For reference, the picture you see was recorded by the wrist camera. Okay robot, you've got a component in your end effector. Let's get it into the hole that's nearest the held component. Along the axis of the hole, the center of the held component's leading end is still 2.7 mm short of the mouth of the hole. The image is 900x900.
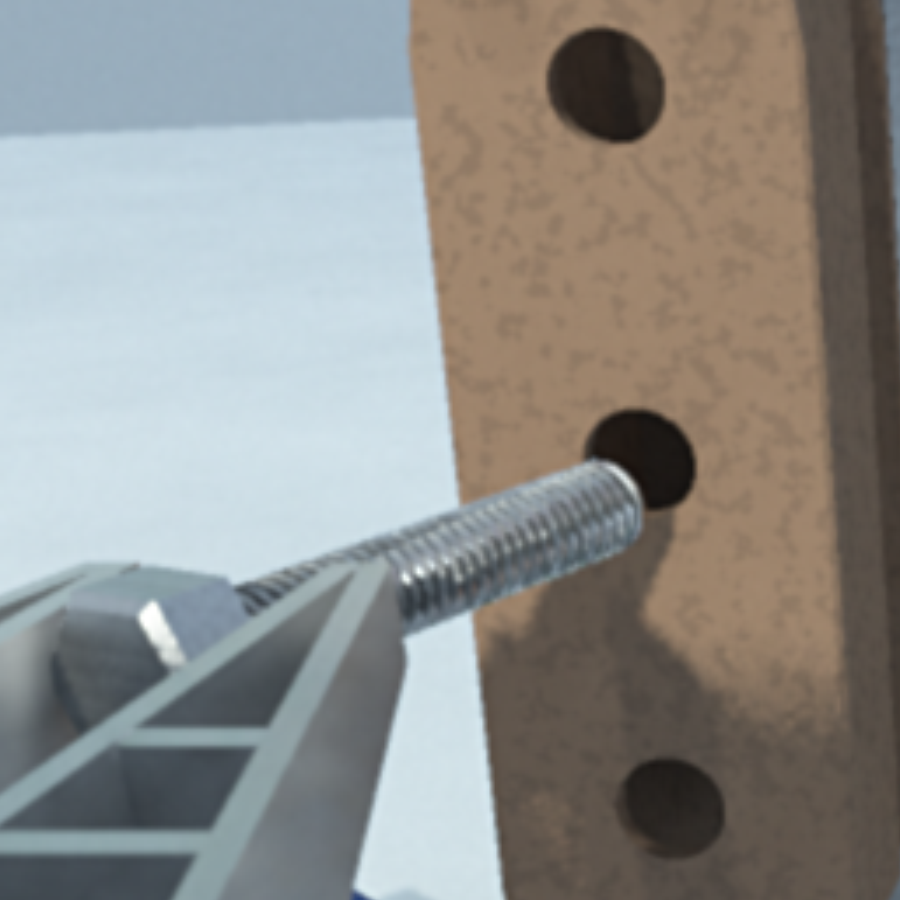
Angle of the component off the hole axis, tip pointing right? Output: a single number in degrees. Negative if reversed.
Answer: 21.7

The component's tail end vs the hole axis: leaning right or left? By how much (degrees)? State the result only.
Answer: left, 21.7 degrees

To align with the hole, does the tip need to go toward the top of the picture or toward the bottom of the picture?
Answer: up

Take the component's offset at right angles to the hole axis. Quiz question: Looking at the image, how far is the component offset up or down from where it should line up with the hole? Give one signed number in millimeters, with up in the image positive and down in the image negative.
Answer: -2 mm
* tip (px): [607, 505]
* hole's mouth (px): [639, 463]
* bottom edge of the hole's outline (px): [644, 518]
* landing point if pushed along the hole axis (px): [622, 493]
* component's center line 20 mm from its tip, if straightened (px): [483, 607]
